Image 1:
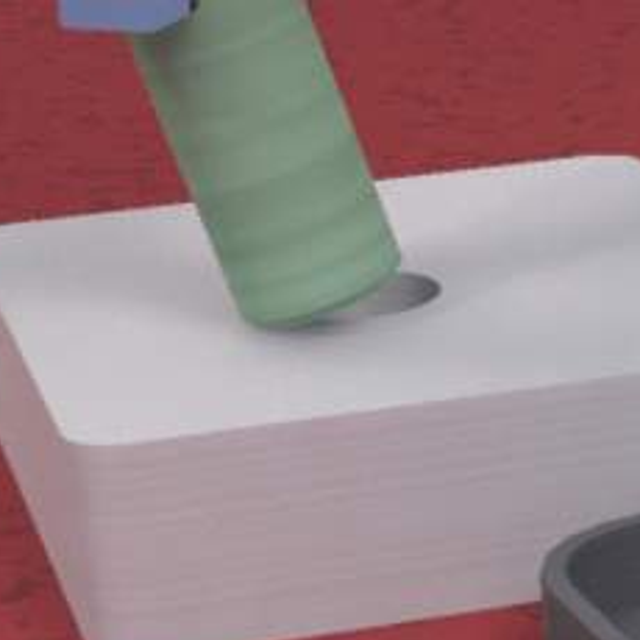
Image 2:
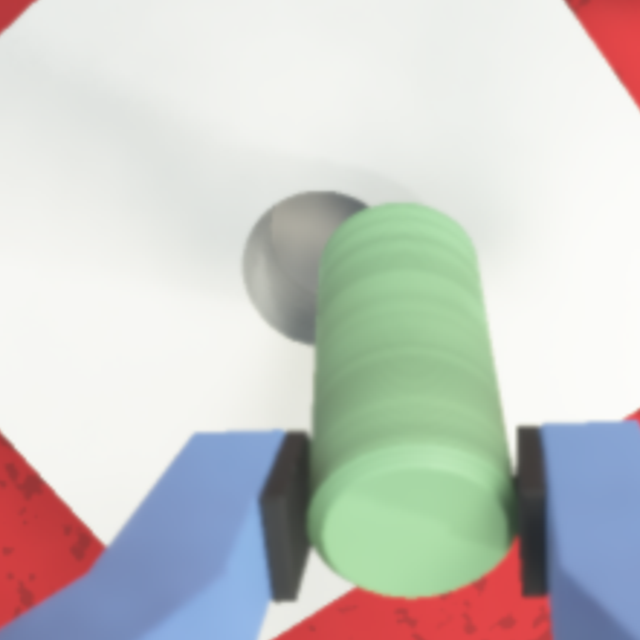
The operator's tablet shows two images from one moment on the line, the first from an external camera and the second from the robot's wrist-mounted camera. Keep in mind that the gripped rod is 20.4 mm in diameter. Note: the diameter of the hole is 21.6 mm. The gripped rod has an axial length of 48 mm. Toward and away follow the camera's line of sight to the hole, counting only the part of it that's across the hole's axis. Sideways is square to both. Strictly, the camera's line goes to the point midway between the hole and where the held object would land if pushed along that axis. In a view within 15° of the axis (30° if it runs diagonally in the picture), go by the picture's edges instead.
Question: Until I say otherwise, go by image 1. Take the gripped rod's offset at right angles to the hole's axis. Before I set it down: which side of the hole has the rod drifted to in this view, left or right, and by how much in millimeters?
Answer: Left, 3.2 millimeters
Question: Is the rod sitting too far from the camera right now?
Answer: No
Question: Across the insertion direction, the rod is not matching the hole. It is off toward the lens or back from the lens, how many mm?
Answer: Toward the lens, 9.9 mm.
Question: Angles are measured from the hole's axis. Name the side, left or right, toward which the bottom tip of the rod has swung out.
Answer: right
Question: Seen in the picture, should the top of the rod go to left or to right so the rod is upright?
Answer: right
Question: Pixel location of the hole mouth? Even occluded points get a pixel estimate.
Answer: [352, 294]
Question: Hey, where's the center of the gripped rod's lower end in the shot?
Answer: [325, 297]
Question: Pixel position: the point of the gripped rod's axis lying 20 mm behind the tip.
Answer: [262, 138]
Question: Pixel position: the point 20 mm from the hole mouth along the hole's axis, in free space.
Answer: [338, 130]
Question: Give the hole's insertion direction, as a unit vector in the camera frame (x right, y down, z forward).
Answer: [0.04, 0.91, 0.41]
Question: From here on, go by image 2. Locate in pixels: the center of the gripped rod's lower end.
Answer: [398, 266]
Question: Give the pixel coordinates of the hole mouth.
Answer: [321, 270]
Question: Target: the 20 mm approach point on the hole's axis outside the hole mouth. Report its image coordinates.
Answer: [298, 319]
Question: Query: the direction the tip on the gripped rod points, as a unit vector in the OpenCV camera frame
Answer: [-0.11, -0.66, 0.74]
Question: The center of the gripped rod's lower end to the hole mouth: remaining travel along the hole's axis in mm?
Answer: 2.6 mm
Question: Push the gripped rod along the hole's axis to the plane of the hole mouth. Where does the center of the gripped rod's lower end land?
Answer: [400, 261]
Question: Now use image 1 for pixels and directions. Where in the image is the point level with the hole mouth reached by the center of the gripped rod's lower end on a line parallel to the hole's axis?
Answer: [327, 318]
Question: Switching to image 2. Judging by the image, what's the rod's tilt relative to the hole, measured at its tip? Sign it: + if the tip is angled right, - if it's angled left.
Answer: -11°
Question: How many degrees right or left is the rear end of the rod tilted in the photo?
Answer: 11° right.
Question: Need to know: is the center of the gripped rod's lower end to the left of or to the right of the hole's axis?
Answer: Right
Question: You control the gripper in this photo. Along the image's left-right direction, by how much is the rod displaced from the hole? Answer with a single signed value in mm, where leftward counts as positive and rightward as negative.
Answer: -9.2 mm
